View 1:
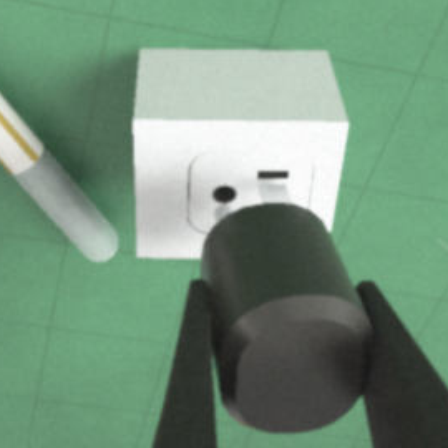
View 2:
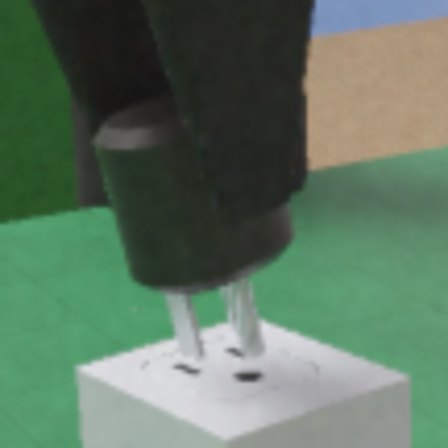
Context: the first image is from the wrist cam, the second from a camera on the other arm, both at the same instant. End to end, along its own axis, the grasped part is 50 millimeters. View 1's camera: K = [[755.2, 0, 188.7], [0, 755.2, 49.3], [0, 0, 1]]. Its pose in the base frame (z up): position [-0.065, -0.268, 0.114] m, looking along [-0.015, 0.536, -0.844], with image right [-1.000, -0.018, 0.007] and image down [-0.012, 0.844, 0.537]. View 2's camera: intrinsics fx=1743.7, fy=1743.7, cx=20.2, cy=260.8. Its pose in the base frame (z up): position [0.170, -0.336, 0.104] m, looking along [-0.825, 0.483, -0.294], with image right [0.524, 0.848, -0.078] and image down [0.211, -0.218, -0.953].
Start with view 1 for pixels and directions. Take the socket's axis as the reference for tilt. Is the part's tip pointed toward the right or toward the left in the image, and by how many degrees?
Toward the left, 7°
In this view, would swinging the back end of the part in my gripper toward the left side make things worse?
No
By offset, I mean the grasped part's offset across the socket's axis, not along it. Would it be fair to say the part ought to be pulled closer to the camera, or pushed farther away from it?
pulled
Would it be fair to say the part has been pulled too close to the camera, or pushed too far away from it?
pushed
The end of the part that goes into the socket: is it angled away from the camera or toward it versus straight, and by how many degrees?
Away from the camera, 8°
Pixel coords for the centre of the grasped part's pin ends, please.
[248, 210]
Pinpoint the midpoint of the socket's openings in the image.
[249, 194]
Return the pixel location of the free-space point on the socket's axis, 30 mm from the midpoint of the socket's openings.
[260, 298]
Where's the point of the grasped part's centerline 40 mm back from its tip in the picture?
[287, 337]
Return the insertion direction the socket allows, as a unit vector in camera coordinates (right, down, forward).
[-0.01, -0.54, 0.84]
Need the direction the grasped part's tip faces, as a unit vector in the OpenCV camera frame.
[-0.11, -0.39, 0.91]
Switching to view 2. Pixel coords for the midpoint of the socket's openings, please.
[229, 368]
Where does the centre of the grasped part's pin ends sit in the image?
[235, 349]
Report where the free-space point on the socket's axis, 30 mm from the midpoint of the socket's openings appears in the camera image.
[222, 218]
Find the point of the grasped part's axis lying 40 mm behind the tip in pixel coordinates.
[186, 153]
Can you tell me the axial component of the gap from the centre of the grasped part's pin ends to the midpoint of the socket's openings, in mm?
4 mm
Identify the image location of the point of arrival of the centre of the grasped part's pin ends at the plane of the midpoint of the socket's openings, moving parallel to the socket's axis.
[236, 366]
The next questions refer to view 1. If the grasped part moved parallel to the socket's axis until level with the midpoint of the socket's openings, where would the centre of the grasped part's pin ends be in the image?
[247, 199]
